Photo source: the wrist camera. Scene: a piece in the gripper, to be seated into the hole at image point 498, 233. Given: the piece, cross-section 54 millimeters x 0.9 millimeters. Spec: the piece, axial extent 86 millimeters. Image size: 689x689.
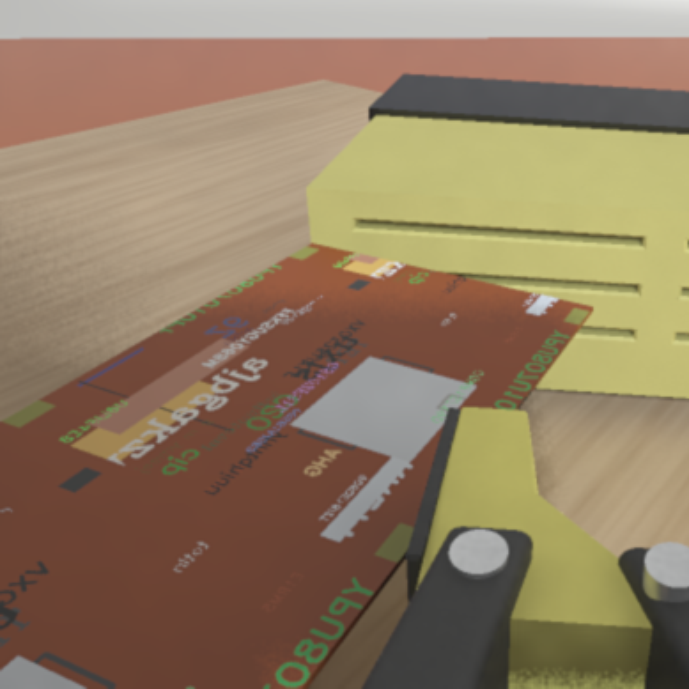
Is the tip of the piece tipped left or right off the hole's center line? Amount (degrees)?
18.0 deg right
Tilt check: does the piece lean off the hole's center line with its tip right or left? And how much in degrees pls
18.0 deg right
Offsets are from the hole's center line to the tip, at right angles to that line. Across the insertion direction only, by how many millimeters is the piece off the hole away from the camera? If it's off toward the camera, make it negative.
+3 mm
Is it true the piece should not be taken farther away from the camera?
Yes
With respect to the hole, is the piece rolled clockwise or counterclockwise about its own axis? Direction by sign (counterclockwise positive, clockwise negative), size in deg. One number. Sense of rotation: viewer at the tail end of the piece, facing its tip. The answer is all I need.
0.0
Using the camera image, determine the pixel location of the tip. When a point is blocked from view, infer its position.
(445, 274)
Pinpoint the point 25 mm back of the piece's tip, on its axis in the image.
(361, 342)
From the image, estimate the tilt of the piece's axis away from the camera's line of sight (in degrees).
38.4
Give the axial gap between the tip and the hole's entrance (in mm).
17
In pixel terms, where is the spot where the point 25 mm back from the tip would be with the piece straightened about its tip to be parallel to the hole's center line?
(414, 351)
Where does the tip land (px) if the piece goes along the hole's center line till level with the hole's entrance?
(460, 236)
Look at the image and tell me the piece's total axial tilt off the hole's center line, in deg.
18.8
